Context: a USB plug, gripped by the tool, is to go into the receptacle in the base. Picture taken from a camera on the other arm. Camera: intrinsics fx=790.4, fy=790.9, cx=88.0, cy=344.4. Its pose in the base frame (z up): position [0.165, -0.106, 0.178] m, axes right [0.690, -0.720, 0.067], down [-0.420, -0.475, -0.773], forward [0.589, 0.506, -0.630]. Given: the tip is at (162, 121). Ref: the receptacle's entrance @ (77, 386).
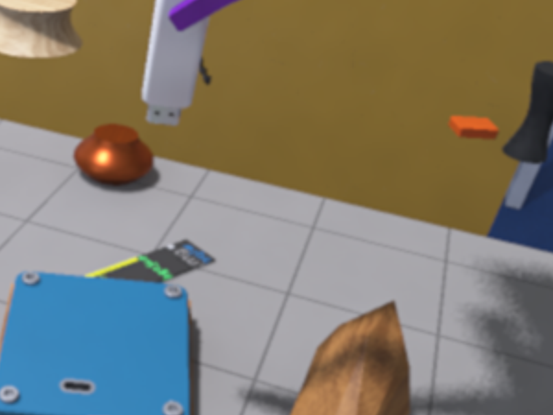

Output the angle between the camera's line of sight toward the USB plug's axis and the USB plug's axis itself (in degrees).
53 deg
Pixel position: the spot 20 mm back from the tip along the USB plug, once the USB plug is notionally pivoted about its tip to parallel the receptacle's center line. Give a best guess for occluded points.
(173, 46)
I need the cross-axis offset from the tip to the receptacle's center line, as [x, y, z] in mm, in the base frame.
[-26.5, -1.2, -2.9]
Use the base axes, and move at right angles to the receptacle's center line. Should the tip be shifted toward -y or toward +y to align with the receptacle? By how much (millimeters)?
-y, 1.2 mm
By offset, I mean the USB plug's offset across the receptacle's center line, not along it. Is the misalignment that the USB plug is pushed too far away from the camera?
Yes
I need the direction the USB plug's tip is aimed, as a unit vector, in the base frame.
[0.18, 0.18, -0.97]
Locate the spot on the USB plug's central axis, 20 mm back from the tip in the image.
(175, 52)
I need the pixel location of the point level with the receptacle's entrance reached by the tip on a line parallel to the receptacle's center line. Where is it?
(131, 342)
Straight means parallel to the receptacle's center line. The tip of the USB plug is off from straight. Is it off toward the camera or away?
away
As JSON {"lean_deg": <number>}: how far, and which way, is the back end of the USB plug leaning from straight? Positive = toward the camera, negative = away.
{"lean_deg": 7}
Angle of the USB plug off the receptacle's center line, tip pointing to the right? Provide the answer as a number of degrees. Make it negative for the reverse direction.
-1
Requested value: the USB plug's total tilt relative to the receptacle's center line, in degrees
7 deg
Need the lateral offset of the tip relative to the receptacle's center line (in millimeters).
26.7 mm
